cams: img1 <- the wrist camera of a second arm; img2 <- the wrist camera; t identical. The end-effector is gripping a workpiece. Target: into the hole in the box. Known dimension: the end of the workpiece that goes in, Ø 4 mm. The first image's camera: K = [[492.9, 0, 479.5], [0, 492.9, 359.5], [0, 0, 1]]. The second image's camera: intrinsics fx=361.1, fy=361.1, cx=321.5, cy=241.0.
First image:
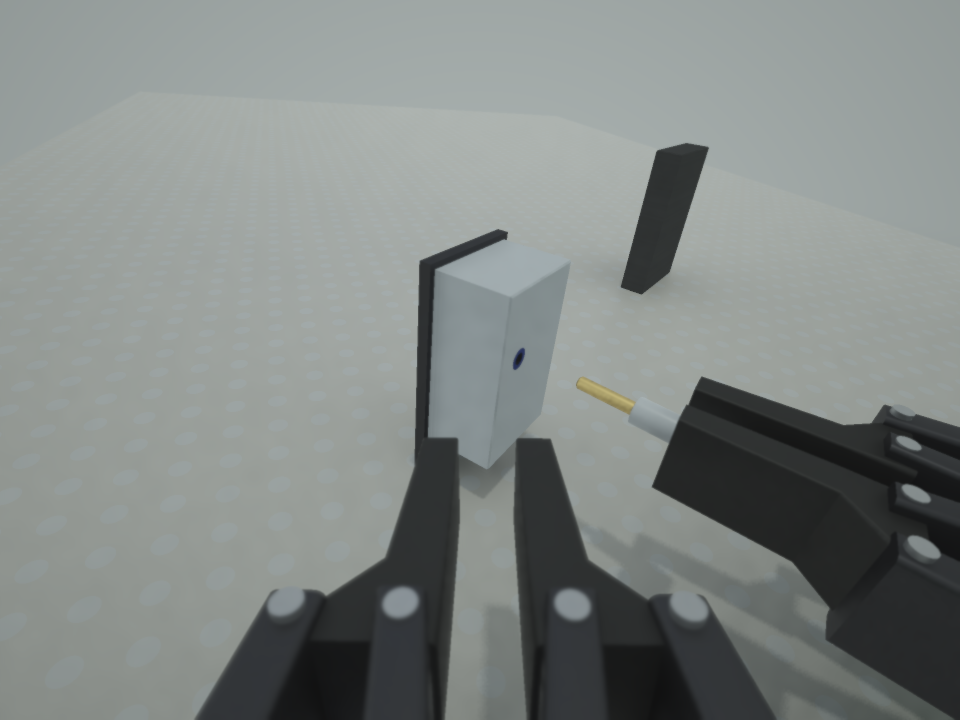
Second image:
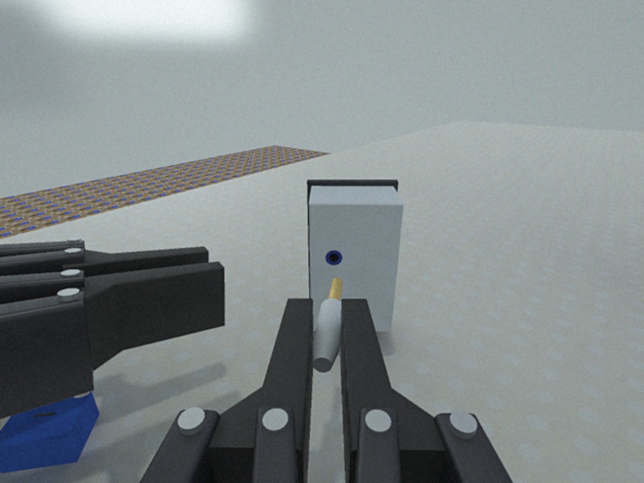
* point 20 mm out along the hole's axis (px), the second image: (334, 281)
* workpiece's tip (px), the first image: (578, 381)
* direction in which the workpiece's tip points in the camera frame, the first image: [-0.76, -0.41, 0.51]
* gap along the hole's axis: 2.0 cm
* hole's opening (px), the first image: (518, 358)
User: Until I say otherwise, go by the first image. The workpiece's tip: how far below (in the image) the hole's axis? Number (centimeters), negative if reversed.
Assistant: -0.1
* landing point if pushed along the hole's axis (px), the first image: (520, 357)
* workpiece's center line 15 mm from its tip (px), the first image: (625, 405)
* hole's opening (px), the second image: (333, 257)
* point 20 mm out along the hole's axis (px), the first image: (578, 383)
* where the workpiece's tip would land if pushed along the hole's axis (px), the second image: (336, 257)
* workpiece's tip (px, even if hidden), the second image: (337, 281)
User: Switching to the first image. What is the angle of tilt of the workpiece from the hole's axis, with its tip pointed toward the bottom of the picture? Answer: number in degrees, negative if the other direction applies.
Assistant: -4
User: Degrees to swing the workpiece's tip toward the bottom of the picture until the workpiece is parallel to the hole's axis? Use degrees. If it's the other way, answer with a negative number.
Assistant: 4
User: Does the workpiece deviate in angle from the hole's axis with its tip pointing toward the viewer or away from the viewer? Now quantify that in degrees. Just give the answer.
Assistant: 6° away
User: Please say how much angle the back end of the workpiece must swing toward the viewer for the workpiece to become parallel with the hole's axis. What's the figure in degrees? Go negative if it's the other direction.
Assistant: -6
